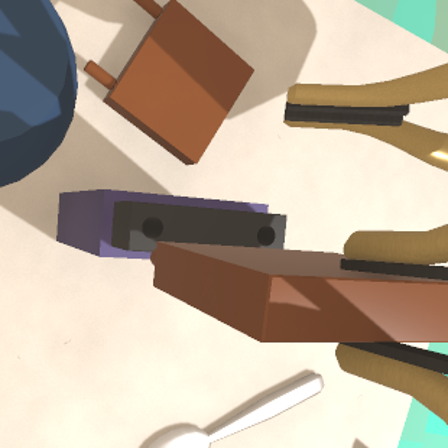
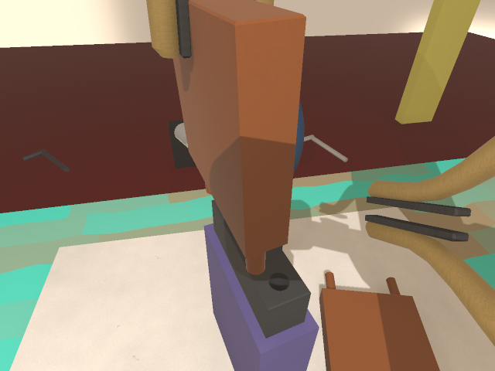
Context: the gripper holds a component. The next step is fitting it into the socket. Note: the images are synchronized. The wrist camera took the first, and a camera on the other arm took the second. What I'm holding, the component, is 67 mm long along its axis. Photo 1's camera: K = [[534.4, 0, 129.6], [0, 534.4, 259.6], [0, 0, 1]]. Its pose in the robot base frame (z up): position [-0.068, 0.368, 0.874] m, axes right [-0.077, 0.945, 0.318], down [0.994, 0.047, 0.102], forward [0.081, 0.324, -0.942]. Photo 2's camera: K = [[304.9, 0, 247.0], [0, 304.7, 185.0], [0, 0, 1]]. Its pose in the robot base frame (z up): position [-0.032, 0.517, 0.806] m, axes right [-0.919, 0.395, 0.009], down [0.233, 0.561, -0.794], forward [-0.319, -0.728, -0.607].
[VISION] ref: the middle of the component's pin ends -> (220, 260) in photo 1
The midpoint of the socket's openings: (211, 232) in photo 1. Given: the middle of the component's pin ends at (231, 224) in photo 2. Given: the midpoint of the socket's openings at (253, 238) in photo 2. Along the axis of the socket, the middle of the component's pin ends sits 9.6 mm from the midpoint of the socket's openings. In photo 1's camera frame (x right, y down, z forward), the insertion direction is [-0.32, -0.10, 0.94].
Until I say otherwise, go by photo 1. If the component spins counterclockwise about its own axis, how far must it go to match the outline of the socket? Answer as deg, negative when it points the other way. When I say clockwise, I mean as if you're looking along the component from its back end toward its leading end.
0.0
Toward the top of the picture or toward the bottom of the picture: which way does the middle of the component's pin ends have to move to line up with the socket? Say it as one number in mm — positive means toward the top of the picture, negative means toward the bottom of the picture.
+8.1
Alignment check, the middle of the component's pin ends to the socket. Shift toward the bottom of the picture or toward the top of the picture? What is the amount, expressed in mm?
8.1 mm up
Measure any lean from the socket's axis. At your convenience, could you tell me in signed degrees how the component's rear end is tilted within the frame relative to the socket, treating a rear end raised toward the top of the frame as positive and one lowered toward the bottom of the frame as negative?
-2.2°
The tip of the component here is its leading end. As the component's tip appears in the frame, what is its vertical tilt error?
Tip tilted up
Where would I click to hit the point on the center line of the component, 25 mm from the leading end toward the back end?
(267, 273)
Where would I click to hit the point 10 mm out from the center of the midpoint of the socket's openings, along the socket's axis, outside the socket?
(227, 233)
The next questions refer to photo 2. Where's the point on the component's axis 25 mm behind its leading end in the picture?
(226, 164)
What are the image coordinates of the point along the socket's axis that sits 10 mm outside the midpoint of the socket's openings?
(254, 219)
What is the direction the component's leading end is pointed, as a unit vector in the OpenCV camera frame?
[0.03, 0.79, 0.62]
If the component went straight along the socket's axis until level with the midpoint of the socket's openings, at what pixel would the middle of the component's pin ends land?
(232, 243)
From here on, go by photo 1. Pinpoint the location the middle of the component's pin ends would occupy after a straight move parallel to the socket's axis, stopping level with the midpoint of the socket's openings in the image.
(206, 257)
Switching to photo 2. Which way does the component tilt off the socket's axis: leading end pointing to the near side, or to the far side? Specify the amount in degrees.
0.7 deg to the far side
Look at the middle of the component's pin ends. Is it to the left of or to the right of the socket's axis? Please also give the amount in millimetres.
7.8 mm left
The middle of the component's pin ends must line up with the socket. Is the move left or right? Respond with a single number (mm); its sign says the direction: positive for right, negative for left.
+7.8
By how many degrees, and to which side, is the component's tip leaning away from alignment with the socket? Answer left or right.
2.0 degrees, right
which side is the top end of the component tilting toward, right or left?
left
